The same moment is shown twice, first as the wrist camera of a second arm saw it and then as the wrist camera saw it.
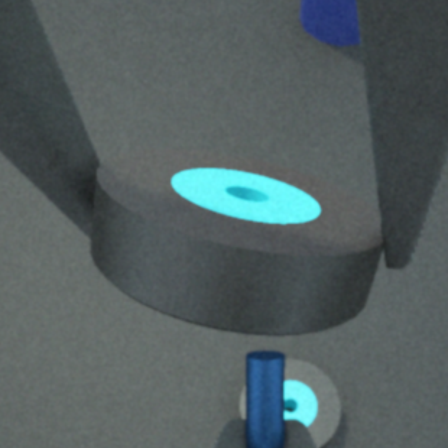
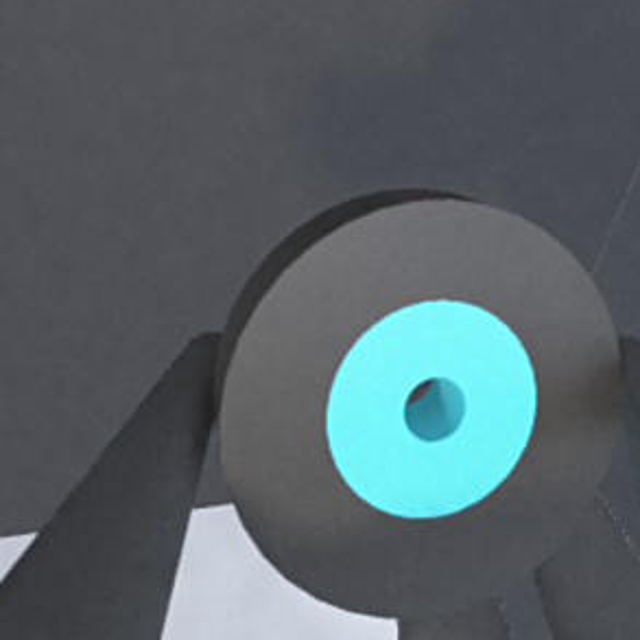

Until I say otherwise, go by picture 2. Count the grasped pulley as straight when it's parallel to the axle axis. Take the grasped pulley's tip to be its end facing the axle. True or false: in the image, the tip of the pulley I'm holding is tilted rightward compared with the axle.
False
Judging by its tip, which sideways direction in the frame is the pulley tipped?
Left
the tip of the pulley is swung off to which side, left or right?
left
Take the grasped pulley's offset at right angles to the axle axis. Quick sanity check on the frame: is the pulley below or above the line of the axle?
Below
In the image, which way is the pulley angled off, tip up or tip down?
Tip up
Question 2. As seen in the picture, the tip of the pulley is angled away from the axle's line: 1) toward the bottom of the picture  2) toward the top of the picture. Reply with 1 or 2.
2
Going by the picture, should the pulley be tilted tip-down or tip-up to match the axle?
tip-down
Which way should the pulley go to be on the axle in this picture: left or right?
right
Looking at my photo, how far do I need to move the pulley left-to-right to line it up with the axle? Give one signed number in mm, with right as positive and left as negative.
+5.1 mm
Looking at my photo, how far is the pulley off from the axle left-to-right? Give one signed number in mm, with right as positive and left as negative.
-5.1 mm
